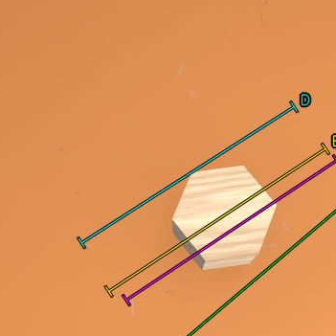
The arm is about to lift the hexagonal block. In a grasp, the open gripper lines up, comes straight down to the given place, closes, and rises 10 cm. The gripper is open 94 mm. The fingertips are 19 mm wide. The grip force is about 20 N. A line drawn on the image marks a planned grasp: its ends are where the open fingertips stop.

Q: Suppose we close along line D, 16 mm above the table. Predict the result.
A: It slips out as the fingers close.
